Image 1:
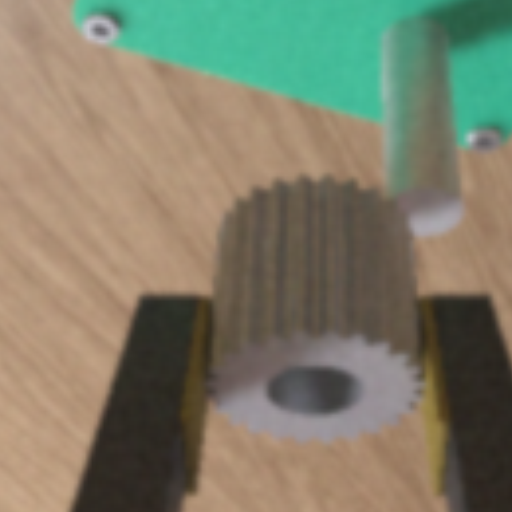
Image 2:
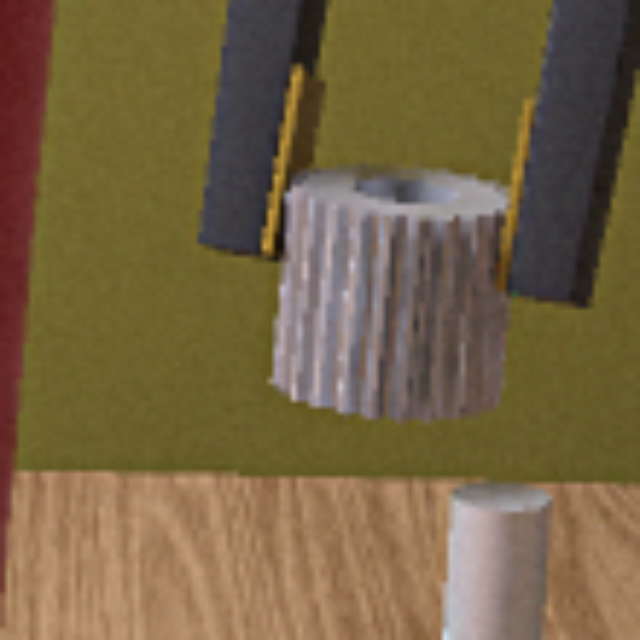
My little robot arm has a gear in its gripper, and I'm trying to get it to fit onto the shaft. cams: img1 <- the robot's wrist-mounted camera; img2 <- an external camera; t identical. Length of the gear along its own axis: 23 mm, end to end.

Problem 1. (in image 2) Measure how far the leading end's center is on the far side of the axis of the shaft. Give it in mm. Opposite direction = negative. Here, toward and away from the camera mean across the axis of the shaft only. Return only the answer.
+9.0
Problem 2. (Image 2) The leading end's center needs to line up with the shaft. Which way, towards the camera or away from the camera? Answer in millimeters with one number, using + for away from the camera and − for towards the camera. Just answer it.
-9.0
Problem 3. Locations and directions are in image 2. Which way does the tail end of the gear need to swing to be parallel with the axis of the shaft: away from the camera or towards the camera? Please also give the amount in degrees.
0°
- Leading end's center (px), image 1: [315, 236]
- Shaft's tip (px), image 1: [423, 212]
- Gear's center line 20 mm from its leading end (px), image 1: [315, 368]
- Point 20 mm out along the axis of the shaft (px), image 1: [430, 331]
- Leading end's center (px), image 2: [386, 388]
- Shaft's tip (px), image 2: [501, 496]
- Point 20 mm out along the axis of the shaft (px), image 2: [512, 321]
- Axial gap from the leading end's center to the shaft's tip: 9.1 mm
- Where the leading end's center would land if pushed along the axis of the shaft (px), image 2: [381, 466]
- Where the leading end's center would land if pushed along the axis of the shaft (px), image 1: [317, 185]
